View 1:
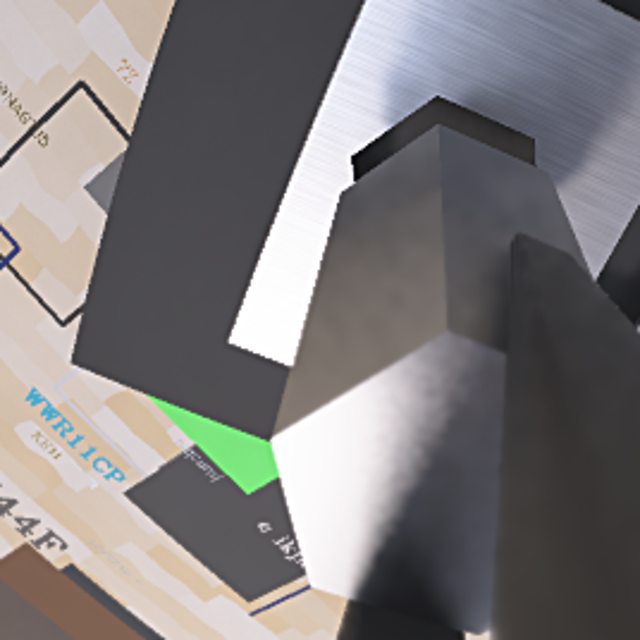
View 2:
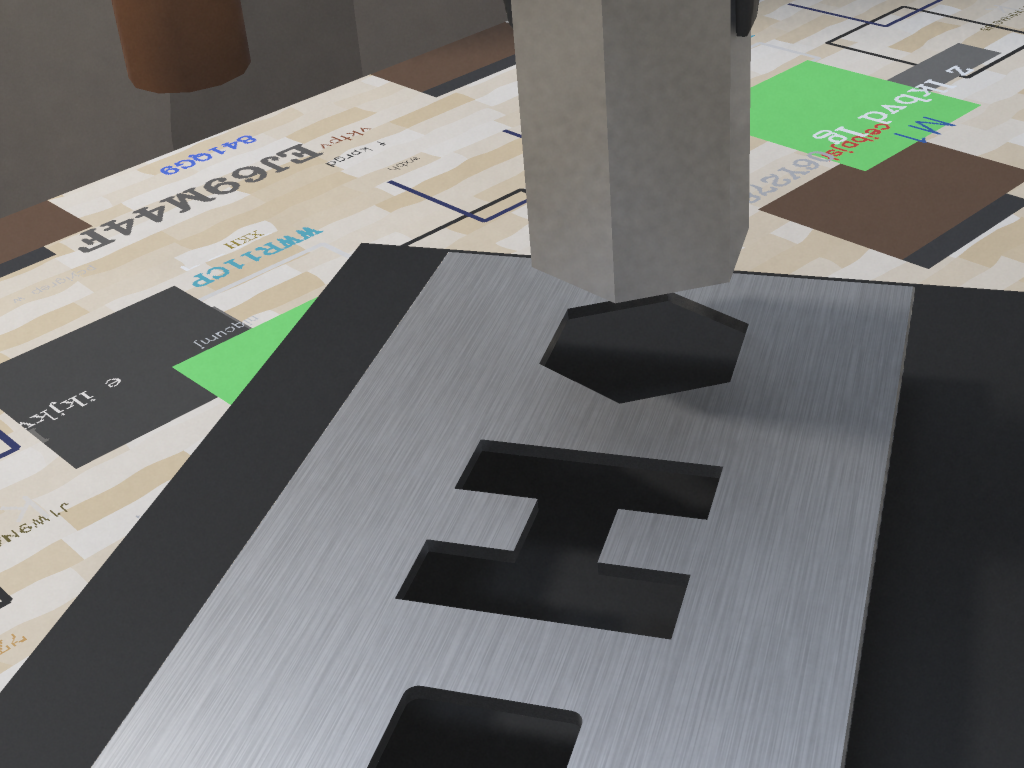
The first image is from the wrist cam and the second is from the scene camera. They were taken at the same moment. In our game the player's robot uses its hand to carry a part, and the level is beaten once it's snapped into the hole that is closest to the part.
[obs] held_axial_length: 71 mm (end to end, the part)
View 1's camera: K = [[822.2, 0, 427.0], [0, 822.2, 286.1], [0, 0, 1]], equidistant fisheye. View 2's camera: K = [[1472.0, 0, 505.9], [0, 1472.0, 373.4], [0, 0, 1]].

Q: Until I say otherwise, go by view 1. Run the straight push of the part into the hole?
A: Yes. It's lined up and straight, so guide it straight in.
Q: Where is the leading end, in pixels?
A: (449, 237)
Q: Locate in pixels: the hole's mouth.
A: (447, 197)
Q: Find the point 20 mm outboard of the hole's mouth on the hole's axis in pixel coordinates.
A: (450, 235)
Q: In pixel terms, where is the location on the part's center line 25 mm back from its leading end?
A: (453, 302)
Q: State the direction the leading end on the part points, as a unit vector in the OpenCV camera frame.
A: [0.00, -0.44, 0.90]
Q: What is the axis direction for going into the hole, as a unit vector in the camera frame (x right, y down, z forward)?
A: [0.00, -0.44, 0.90]
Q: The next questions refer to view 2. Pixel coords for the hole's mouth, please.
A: (645, 343)
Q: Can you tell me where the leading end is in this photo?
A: (641, 247)
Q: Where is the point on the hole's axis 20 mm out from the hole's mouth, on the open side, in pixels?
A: (642, 251)
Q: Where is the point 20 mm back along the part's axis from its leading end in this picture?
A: (638, 147)
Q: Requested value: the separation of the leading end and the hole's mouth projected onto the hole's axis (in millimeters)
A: 21
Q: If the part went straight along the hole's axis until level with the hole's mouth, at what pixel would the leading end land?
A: (644, 343)
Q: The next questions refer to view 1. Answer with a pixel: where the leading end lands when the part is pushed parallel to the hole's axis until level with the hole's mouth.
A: (447, 197)
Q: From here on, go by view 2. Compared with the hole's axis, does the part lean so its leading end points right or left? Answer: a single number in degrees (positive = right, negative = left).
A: 0
